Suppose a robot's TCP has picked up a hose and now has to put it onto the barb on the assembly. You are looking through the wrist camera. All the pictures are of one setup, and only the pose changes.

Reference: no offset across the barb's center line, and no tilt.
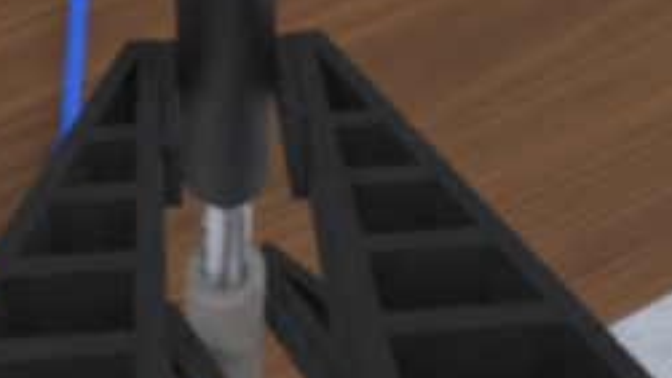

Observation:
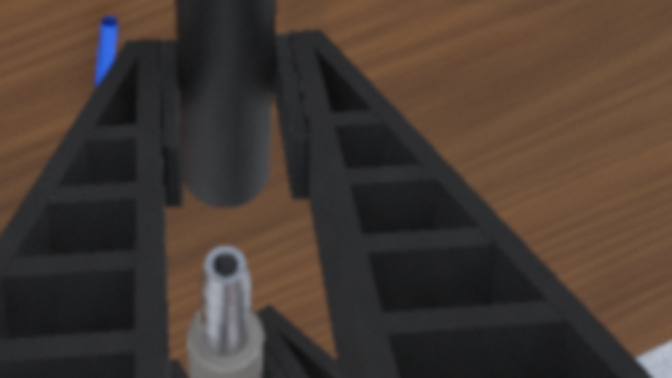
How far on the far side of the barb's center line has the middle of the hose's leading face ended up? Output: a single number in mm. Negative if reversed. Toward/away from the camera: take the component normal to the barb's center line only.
2
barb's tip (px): x=225, y=264

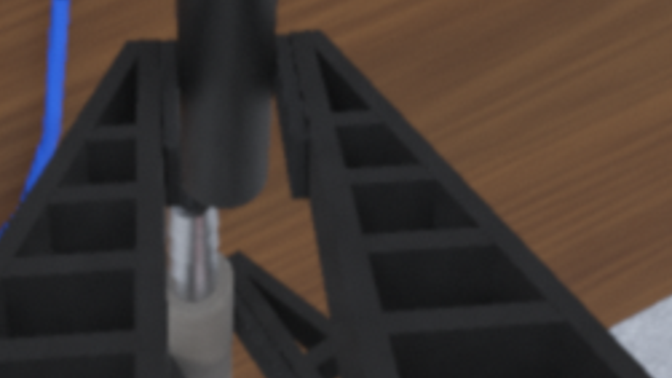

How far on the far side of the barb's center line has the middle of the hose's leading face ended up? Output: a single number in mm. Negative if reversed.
2
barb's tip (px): x=190, y=198
